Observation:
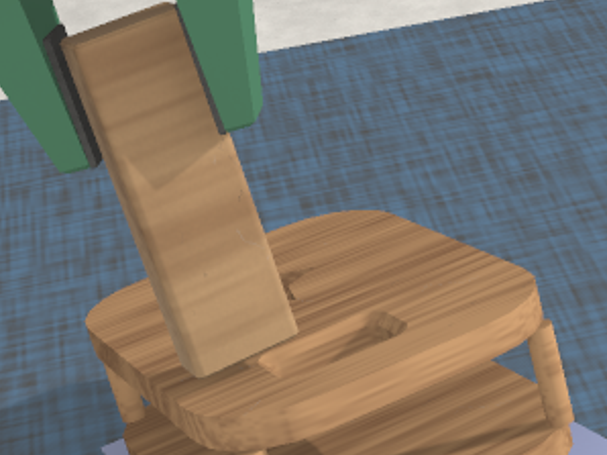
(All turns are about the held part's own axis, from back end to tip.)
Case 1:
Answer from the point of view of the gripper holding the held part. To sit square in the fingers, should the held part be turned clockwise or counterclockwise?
Clockwise
